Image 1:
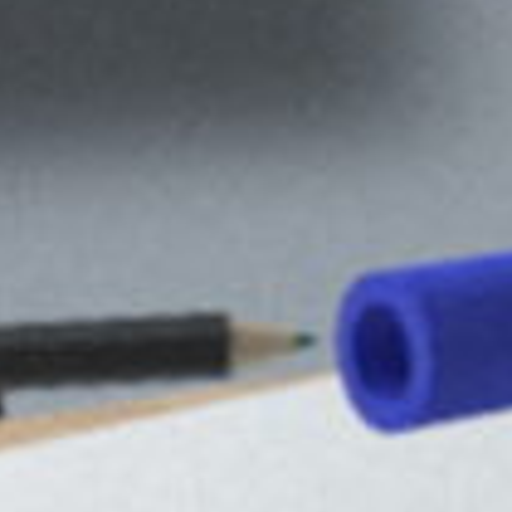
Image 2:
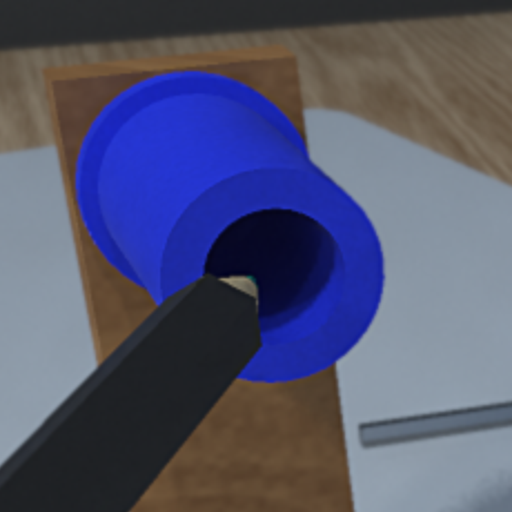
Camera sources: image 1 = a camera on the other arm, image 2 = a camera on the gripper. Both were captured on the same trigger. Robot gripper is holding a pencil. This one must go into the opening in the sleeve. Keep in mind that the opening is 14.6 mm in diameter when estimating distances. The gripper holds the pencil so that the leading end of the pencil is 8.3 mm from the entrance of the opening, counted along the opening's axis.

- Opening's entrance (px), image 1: (380,354)
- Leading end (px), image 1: (316,340)
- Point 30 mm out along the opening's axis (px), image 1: (200,385)
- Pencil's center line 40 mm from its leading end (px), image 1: (33,356)
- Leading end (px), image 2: (251,281)
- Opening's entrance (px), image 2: (275,277)
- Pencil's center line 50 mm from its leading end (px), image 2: (66,487)
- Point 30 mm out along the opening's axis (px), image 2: (355,369)
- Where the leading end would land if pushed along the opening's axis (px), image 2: (232,258)
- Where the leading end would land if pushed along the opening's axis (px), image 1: (363,332)
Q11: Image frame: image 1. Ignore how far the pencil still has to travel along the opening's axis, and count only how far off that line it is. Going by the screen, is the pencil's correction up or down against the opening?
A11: The correction is down on the screen.
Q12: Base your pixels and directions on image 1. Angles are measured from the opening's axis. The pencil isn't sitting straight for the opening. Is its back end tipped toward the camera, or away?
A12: Away
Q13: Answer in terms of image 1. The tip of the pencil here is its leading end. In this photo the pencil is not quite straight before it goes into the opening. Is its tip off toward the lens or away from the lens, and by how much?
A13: Toward the lens, 28°
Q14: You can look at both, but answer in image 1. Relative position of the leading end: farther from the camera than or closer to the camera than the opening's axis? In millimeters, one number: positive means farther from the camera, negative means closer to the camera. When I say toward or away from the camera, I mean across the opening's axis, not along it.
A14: 3.4
